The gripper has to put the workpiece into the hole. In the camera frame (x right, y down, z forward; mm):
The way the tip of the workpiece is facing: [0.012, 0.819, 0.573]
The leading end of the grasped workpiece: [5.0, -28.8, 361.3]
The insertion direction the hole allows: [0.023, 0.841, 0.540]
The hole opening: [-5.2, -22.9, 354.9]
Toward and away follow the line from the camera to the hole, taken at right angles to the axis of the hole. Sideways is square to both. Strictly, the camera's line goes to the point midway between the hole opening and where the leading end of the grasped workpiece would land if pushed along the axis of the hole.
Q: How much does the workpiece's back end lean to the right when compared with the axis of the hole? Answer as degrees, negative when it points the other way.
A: 1
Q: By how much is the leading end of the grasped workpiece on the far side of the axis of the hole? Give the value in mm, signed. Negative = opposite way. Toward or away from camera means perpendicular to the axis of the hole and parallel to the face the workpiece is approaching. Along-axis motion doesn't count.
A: 8.4
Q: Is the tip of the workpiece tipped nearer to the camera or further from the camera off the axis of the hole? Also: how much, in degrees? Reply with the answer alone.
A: further, 2°
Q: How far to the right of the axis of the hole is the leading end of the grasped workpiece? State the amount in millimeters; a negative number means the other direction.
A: 10.3
